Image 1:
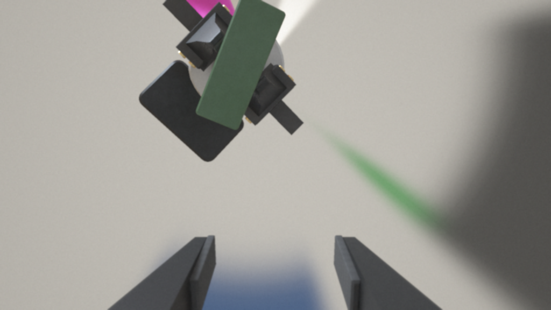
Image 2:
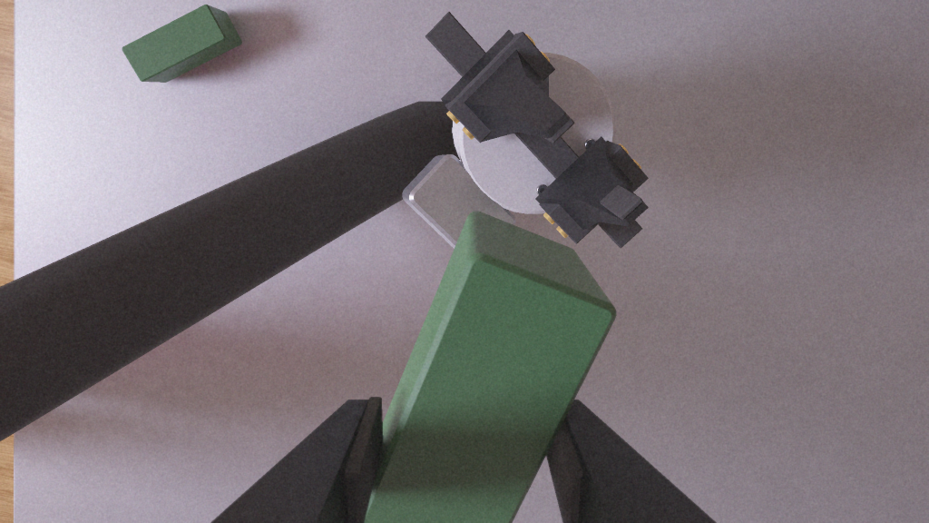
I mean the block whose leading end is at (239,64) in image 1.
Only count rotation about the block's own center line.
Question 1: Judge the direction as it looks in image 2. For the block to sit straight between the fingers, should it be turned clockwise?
No

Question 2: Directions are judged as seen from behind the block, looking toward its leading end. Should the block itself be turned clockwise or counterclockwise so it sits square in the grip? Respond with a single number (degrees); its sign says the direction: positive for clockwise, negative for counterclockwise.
-22

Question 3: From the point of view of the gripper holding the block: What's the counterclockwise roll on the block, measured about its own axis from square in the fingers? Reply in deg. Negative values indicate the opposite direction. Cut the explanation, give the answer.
-22

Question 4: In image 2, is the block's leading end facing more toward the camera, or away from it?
Away

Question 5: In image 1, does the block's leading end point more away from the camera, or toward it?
Toward

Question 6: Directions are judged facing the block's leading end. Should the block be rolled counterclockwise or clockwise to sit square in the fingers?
Clockwise
